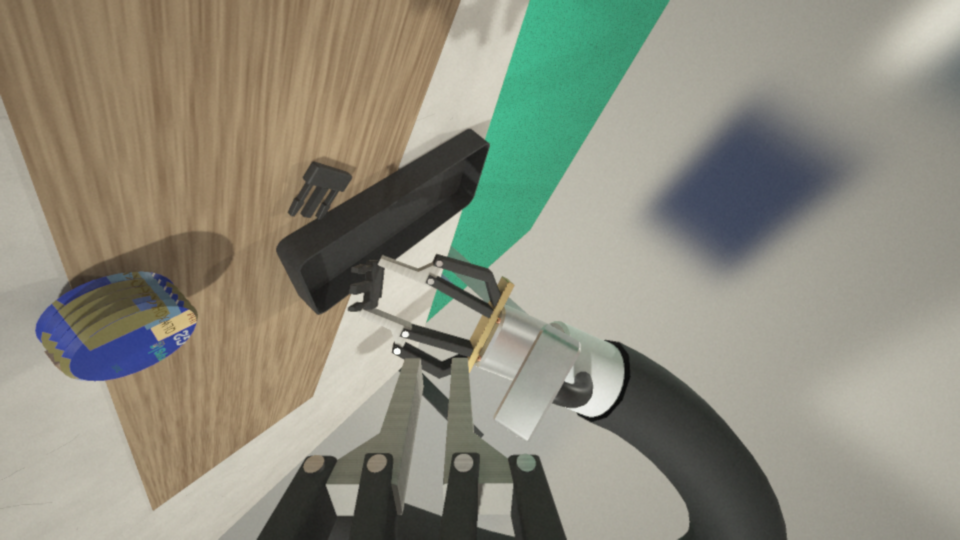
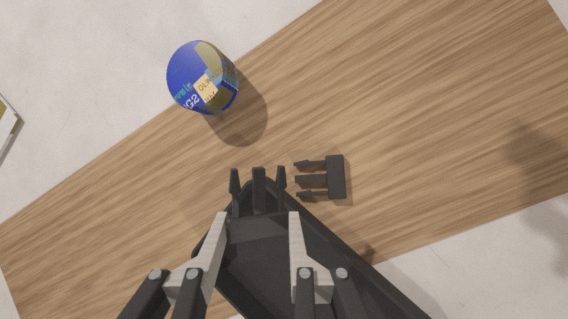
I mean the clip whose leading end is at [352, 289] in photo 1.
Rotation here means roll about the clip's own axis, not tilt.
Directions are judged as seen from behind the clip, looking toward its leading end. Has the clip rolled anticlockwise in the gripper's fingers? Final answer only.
No
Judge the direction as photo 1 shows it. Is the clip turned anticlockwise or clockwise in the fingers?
Anticlockwise
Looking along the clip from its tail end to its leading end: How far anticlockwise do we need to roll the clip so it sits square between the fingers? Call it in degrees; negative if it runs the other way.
19.2
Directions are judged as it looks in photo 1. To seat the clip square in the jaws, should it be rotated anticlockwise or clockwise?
Clockwise
